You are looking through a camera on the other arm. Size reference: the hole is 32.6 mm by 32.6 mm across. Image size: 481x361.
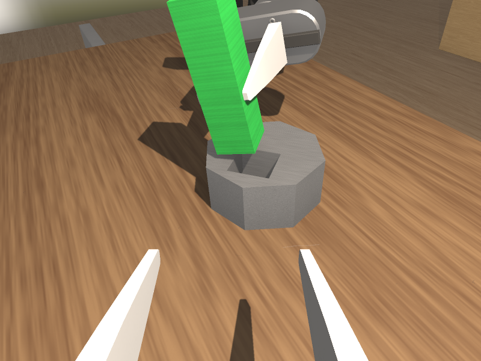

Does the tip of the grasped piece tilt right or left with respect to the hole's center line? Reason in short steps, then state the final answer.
Tip at [241, 142]
50 mm back along its center line: [224, 82]
If it were straight, that would be at [238, 81]
The difference has a component of 13.4 px left
At about 1.44 px/mm, that's 13.4 / 1.44 = 9.3 mm
Its top leans asin(9.3 / 50) = 11° that way, so its tip points right
Final answer: right
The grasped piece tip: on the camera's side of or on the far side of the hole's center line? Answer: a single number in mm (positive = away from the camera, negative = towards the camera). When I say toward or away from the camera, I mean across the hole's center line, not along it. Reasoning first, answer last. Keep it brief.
Tip at [241, 142], hole at [254, 162]
Gap along the axis ≈ 9.2 mm
Pushed straight in, it lands at [241, 152]
Its miss has a component of 10.4 px away from the camera
Scale that way ≈ 0.73 px/mm
Offset = 10.4 / 0.73 = 14.2 mm
Final answer: 14.2
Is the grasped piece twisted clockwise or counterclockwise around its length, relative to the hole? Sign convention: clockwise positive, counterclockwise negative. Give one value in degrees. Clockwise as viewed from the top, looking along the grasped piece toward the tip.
-4
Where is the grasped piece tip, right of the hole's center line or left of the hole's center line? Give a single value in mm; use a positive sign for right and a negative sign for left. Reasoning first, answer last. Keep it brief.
Tip at [241, 142], hole at [254, 162]
Gap along the axis ≈ 9.2 mm
Pushed straight in, it lands at [241, 152]
Its miss has a component of 12.4 px left
Scale that way ≈ 1.28 px/mm
Offset = 12.4 / 1.28 = 9.7 mm
Final answer: -9.7
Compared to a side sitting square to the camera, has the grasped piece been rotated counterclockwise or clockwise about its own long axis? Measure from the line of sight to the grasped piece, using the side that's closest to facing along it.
clockwise
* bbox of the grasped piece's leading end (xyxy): [217, 130, 264, 154]
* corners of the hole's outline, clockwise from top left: [241, 147], [280, 154], [268, 178], [226, 170]
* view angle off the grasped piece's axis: 58 degrees
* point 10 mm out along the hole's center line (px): [254, 151]
